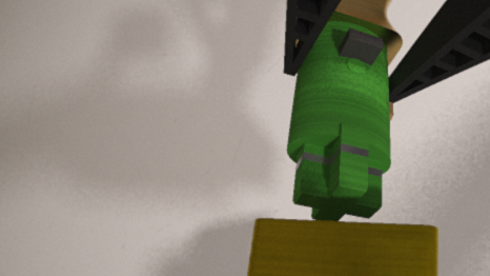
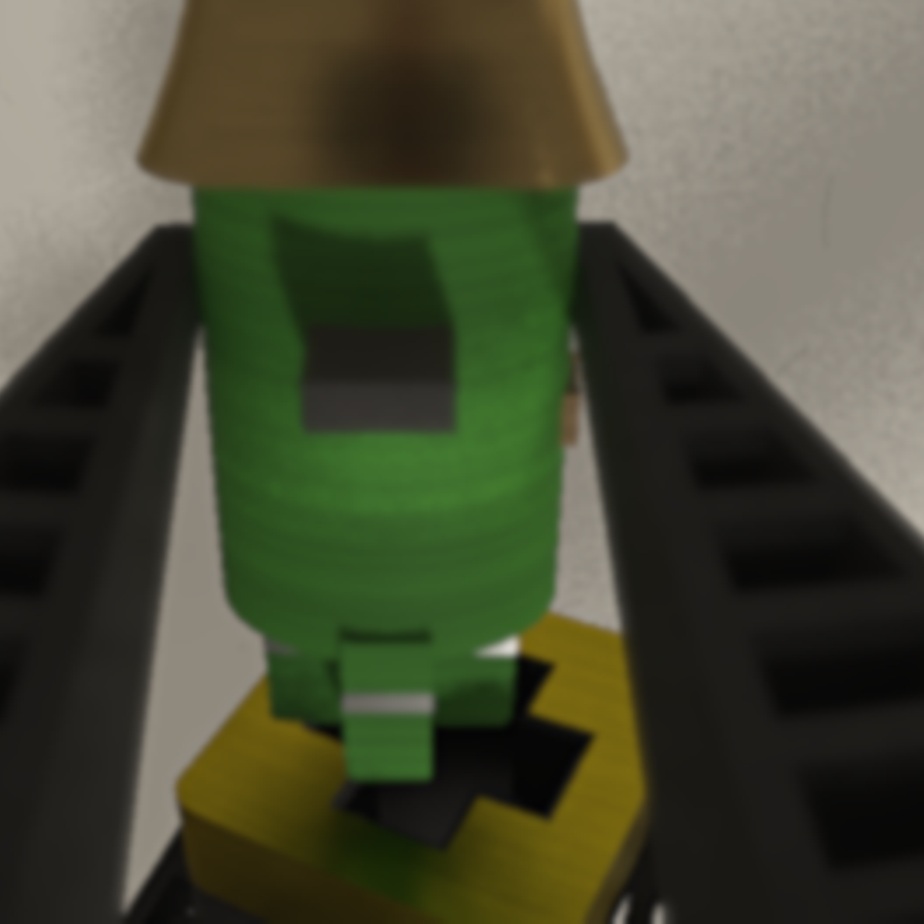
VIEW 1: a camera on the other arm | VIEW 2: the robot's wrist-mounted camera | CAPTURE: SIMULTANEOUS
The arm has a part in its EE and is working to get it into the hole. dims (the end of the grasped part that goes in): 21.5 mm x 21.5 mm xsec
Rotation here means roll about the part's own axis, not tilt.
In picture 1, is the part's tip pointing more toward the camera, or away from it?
toward

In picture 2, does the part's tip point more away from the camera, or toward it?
away
